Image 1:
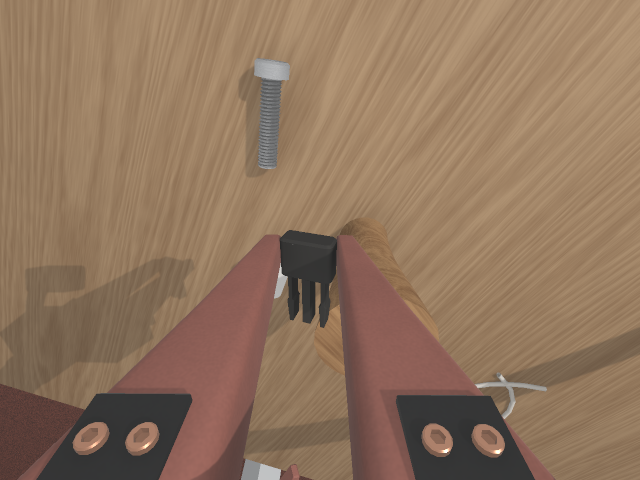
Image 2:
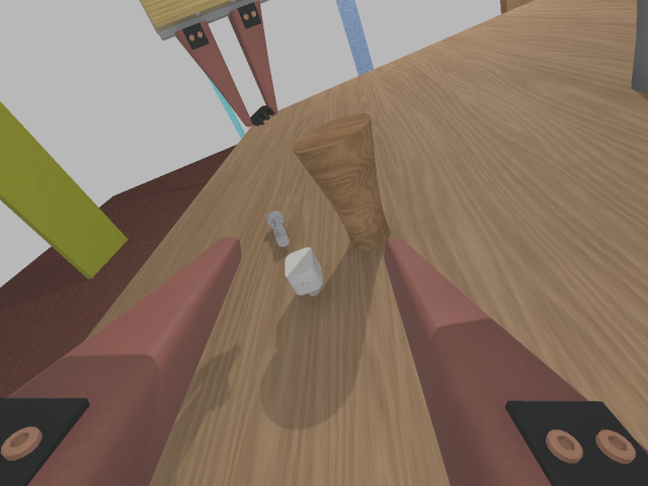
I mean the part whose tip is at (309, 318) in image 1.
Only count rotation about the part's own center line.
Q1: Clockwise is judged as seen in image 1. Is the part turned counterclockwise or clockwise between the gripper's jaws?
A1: clockwise

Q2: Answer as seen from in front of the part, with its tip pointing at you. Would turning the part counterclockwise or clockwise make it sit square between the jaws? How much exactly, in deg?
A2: 19 deg clockwise

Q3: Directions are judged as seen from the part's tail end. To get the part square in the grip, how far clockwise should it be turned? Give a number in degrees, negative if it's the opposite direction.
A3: -19

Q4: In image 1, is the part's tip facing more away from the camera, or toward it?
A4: away
